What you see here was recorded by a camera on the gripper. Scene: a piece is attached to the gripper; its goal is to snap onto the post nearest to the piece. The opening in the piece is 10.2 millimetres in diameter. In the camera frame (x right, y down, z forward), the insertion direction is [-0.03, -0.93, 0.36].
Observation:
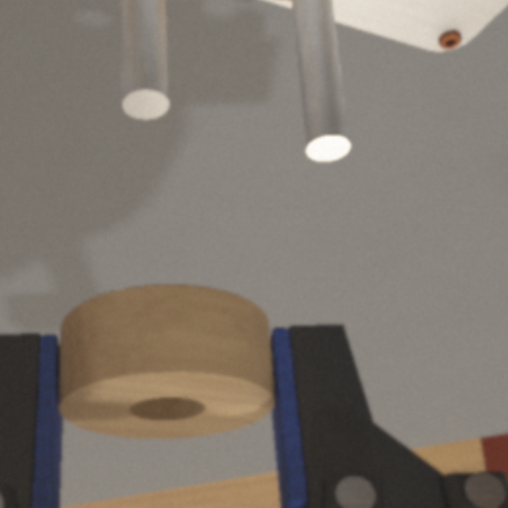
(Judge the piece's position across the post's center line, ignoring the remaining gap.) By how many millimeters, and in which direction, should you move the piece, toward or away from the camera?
1 mm away from the camera

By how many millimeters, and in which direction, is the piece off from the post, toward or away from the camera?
1 mm toward the camera

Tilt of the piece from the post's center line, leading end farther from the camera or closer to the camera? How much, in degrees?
0 degrees

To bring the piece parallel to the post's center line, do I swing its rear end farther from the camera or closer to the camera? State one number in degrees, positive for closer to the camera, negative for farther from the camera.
0

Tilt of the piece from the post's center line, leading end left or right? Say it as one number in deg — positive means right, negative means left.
0
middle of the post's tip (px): (145, 104)
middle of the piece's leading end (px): (164, 328)
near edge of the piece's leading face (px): (164, 283)
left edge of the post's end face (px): (122, 105)
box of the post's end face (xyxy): [122, 89, 169, 119]
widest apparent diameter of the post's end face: 47 px
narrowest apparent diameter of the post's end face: 29 px
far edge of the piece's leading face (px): (165, 365)
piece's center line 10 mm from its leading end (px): (166, 397)
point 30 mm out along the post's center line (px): (149, 279)
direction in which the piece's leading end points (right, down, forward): [-0.03, -0.93, 0.36]
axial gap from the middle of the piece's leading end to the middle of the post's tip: 38 mm
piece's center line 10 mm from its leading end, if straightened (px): (166, 397)
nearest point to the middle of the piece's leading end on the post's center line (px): (151, 331)
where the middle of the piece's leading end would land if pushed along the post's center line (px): (157, 100)
